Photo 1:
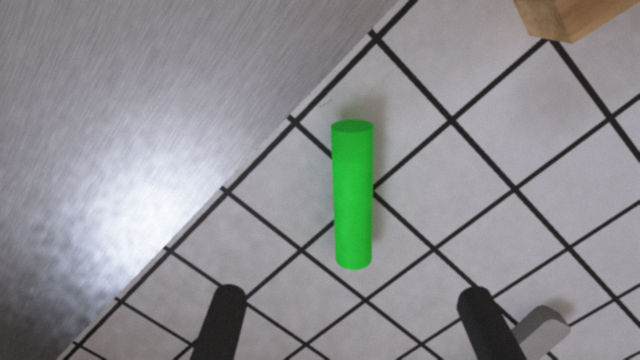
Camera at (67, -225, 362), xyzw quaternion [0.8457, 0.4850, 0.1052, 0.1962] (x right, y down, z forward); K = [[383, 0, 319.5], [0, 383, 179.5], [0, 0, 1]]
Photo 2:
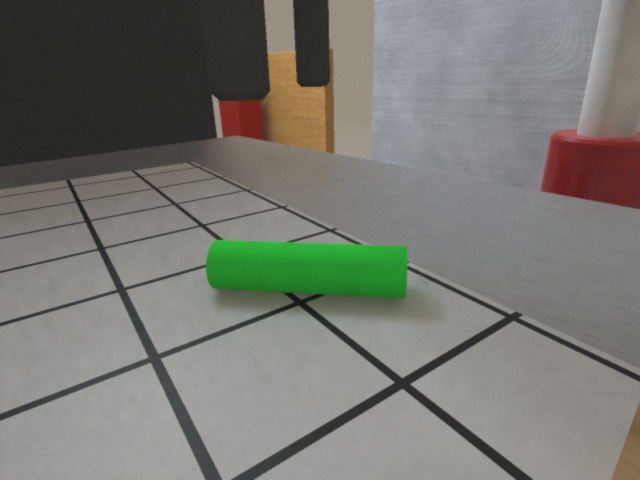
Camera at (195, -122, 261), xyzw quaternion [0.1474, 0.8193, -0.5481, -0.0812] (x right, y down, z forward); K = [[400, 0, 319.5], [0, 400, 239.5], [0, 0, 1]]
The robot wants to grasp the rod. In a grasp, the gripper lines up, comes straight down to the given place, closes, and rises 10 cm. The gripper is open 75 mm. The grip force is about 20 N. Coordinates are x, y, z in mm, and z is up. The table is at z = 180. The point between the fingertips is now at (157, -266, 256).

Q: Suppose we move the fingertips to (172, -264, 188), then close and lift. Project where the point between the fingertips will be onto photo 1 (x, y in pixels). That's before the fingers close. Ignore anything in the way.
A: (358, 224)

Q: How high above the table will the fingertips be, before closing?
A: 8 mm

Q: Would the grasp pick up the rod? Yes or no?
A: Yes
